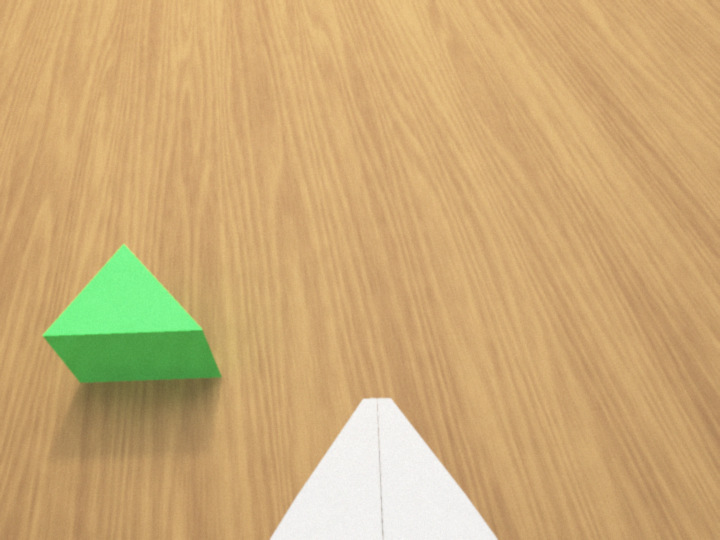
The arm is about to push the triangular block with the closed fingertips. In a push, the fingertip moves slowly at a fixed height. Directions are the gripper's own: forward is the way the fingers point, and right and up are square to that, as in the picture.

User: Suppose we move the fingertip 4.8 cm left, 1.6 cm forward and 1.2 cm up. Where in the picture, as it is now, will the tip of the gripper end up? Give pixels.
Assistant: [201, 342]

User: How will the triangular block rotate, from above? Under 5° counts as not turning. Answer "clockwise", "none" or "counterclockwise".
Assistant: none
